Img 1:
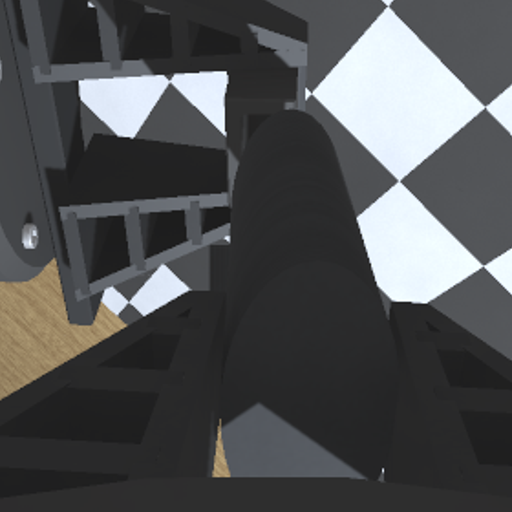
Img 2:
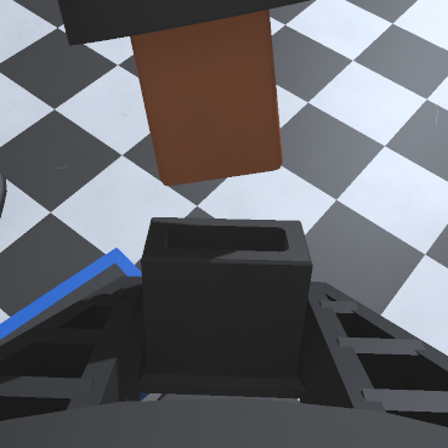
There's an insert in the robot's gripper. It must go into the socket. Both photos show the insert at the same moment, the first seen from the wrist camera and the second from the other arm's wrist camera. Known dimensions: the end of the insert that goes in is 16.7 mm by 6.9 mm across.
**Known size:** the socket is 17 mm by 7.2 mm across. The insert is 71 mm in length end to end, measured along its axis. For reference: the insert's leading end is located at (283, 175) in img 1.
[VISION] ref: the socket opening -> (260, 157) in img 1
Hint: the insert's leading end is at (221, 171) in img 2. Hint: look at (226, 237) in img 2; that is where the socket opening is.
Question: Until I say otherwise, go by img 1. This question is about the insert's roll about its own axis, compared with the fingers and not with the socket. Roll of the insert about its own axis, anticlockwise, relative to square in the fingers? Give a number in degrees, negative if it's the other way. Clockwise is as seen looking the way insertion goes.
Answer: +0.6
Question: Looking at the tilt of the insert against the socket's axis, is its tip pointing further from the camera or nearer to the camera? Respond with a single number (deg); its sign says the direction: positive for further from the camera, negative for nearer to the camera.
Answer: +10.8
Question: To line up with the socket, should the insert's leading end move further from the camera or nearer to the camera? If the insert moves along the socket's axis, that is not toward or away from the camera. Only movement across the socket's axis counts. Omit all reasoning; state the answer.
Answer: Further
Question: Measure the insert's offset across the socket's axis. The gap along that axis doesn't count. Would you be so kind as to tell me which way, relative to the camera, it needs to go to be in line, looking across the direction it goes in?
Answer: Away from the camera
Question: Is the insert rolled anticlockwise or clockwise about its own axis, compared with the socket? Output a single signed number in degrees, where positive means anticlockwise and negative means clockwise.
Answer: -1.4
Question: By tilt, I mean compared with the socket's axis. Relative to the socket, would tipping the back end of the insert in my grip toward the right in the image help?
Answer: No
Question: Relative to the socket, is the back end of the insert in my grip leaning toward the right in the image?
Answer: Yes
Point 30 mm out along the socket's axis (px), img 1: (248, 249)
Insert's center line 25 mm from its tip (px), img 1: (289, 230)
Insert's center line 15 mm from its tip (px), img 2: (204, 54)
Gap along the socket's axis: 8.0 mm
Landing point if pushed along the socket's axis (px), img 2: (219, 223)
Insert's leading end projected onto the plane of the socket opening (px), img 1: (284, 153)
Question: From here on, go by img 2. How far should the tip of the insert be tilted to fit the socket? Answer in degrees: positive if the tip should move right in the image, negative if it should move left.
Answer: -10.5°
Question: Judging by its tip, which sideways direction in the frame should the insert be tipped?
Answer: Left
